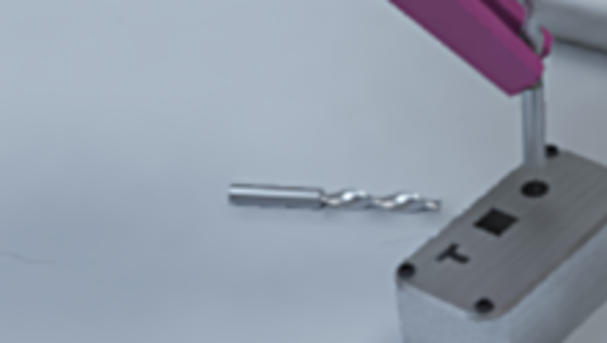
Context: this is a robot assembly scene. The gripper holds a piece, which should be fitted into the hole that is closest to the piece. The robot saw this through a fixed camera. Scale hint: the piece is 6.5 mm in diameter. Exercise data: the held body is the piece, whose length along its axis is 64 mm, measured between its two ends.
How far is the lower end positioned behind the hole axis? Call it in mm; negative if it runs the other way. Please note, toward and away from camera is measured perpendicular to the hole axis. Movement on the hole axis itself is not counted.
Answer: +0.6

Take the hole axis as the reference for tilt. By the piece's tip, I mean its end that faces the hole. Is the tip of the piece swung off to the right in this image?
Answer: No.

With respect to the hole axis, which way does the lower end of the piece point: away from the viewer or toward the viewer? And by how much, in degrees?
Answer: Away, 1°

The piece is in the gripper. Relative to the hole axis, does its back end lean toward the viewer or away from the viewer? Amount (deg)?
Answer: Toward, 1°
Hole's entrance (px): (534, 189)
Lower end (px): (534, 164)
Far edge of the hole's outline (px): (534, 180)
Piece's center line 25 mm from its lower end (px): (532, 92)
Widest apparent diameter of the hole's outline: 29 px
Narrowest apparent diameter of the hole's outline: 18 px
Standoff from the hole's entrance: 8.4 mm
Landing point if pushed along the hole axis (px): (535, 187)
